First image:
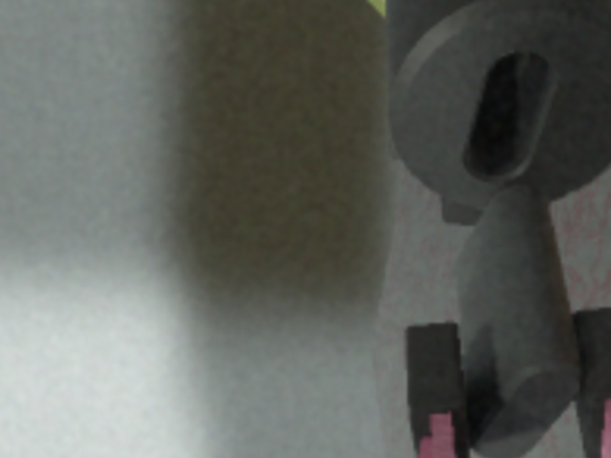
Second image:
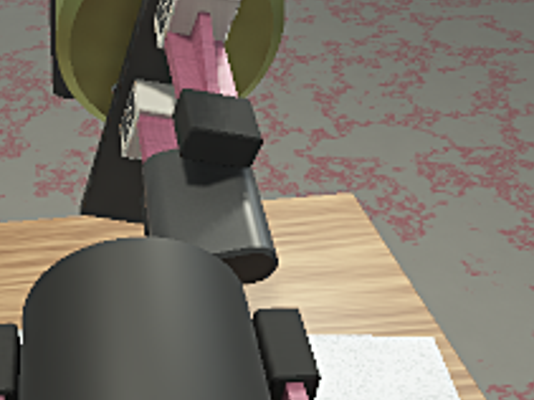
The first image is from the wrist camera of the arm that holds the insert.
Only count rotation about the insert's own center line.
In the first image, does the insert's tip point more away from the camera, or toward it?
Away
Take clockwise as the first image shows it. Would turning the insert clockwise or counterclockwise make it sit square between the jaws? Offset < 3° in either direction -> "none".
Counterclockwise
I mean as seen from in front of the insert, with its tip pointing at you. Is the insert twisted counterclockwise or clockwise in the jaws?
Counterclockwise
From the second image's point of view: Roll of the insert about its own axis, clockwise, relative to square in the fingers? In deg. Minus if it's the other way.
-27
